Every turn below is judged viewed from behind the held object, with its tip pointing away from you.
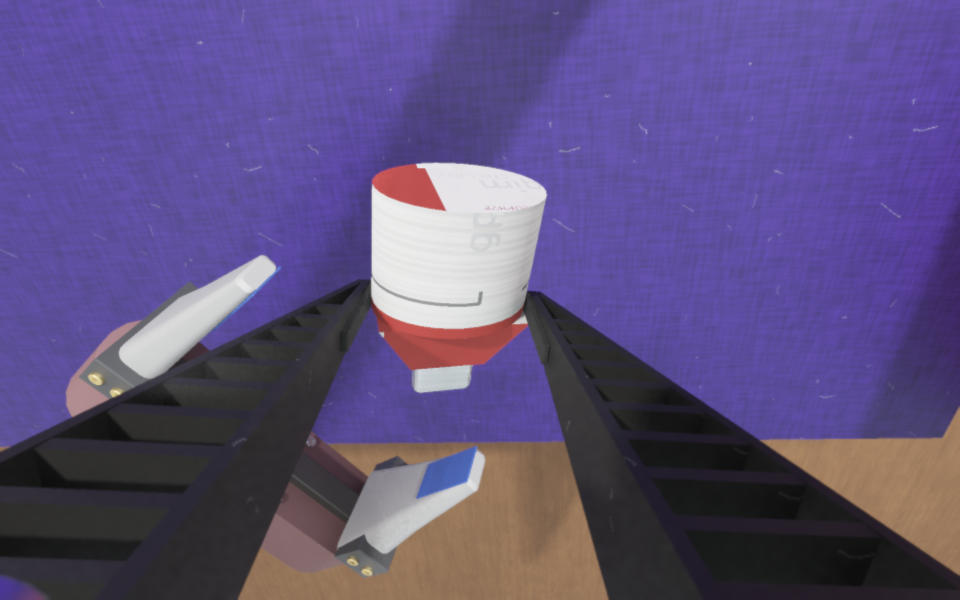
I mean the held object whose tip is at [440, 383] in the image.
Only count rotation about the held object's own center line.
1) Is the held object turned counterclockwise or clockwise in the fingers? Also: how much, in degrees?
Counterclockwise, 14°
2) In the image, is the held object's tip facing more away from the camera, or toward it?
Away
